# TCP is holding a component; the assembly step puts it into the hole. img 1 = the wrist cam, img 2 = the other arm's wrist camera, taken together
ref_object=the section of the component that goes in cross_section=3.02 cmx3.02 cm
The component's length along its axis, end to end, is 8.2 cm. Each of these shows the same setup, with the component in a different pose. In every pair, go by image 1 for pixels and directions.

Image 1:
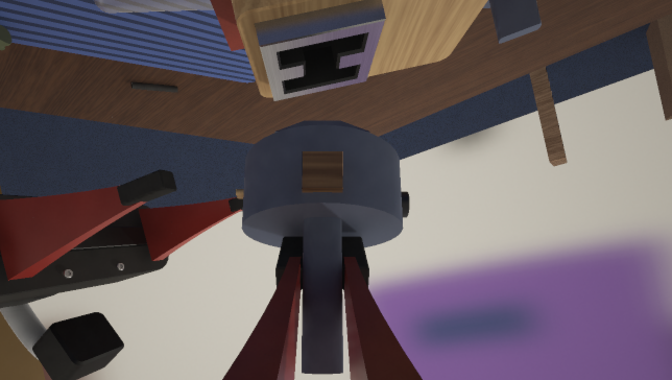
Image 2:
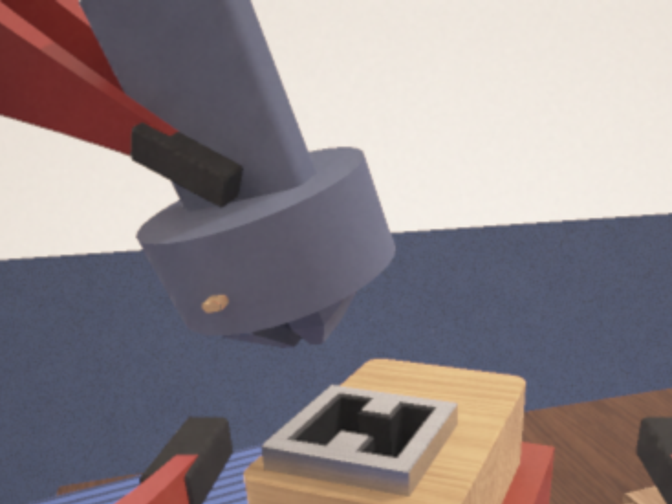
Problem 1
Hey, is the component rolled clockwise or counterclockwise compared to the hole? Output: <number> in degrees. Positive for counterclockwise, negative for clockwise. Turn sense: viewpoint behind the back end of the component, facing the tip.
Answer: 0.0
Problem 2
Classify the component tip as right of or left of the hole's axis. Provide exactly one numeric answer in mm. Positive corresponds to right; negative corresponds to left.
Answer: -5.1
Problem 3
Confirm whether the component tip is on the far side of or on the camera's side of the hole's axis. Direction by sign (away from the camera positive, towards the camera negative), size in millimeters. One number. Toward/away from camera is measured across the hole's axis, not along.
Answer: -11.7
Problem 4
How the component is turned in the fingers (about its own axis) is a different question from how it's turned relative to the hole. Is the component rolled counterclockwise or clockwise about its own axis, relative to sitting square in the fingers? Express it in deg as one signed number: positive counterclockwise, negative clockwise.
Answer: 0.0
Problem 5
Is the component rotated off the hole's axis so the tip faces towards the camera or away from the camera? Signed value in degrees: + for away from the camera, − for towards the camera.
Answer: 14.5
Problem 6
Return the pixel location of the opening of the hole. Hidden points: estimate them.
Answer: [321, 66]

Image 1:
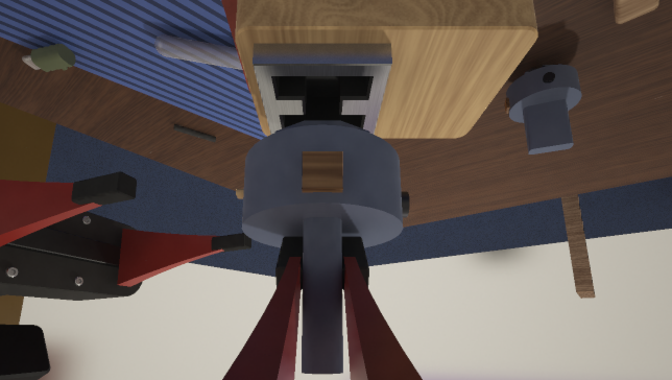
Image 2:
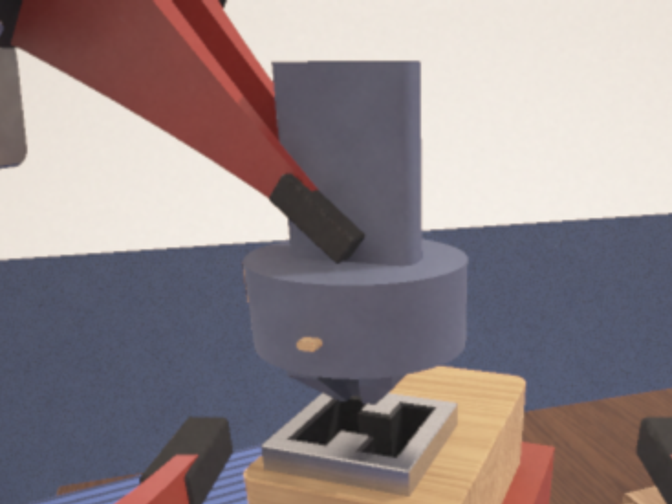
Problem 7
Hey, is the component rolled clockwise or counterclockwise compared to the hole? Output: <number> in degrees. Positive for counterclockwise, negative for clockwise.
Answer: 0.0
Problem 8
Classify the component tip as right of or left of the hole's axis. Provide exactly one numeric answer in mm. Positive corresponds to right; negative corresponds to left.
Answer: 0.0
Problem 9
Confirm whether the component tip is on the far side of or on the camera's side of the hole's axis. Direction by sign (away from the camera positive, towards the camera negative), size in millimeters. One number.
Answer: 0.0
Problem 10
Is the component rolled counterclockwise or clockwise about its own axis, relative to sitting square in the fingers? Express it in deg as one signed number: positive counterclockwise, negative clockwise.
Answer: 0.0
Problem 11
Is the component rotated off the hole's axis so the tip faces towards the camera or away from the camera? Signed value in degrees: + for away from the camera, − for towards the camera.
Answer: 0.0
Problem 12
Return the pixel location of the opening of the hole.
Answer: [322, 107]
